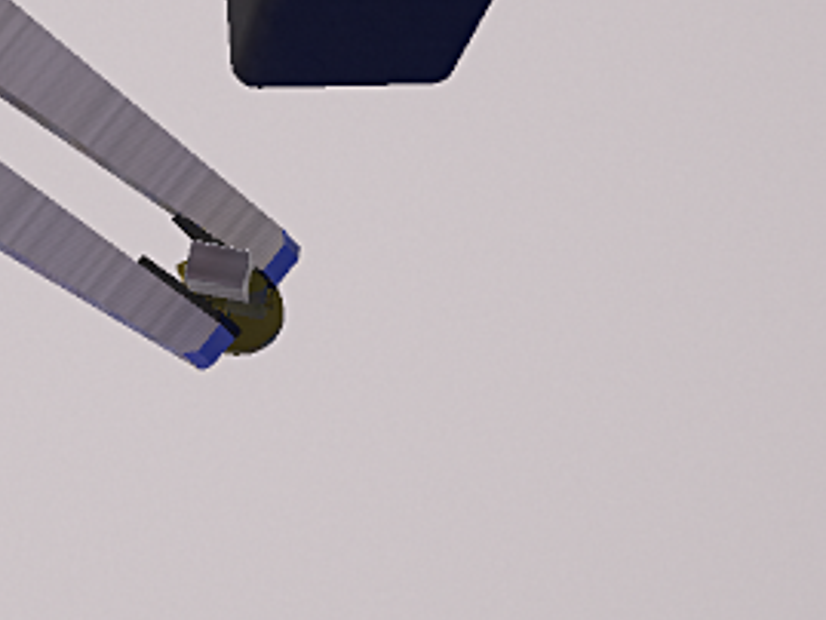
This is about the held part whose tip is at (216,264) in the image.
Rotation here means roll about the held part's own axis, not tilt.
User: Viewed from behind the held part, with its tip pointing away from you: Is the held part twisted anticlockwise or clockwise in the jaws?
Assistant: clockwise
